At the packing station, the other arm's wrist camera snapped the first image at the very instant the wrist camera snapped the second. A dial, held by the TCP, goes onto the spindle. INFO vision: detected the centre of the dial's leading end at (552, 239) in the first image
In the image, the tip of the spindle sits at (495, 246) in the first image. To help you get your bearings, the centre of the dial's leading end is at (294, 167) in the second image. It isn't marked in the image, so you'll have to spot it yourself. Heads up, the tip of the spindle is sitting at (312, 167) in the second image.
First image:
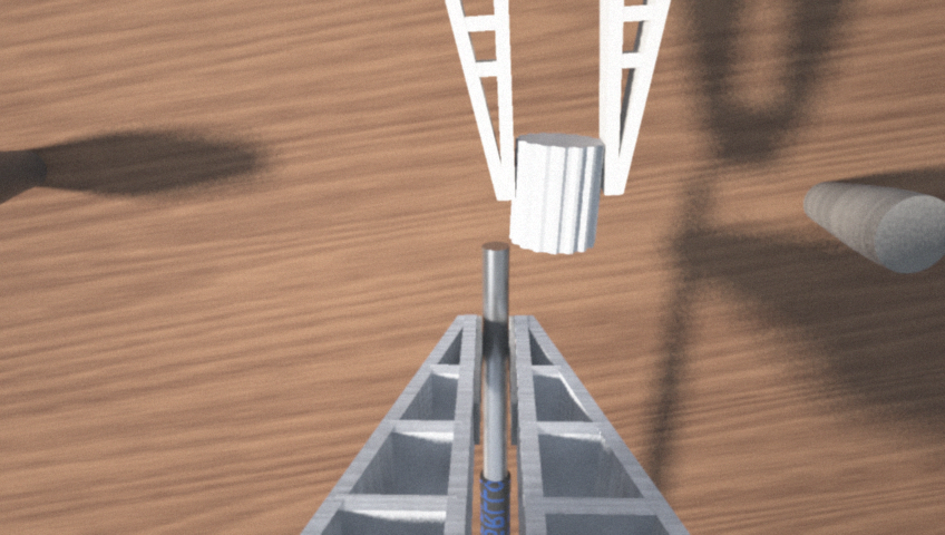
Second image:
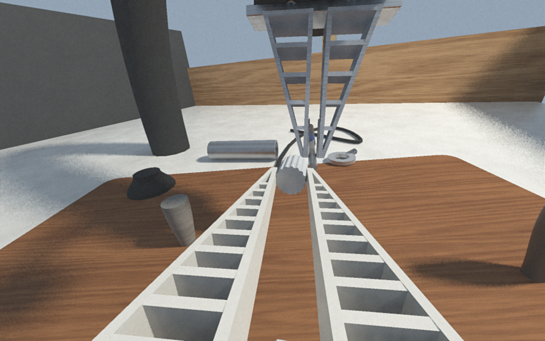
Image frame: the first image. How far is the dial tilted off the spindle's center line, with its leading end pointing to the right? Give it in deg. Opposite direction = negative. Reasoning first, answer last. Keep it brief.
Leading end at (552, 239)
20 mm back along its center line: (560, 141)
If it were straight, that would be at (555, 141)
The difference has a component of 4.7 px to the right
At about 5.23 px/mm, that's 4.7 / 5.23 = 0.9 mm
Its tail end leans asin(0.9 / 20) = 3° that way, so its leading end points to the left
Answer: -3
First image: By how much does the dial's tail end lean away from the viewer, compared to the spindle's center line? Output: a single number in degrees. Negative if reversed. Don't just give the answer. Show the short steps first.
Leading end at (552, 239)
20 mm back along its center line: (560, 141)
If it were straight, that would be at (555, 141)
The difference has a component of 0.2 px away from the viewer
At about 0.95 px/mm, that's 0.2 / 0.95 = 0.2 mm
Its tail end leans asin(0.2 / 20) = 1° that way, so its leading end points toward the viewer
Answer: +1
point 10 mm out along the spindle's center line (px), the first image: (495, 198)
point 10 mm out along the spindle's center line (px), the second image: (313, 173)
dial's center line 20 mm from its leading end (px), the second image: (290, 180)
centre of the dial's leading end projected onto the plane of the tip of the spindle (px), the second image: (294, 166)
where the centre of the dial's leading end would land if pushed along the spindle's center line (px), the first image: (551, 246)
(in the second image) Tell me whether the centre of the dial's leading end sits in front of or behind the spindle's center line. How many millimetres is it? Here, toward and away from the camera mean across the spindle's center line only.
in front, 0.1 mm
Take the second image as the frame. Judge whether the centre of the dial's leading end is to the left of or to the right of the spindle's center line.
left
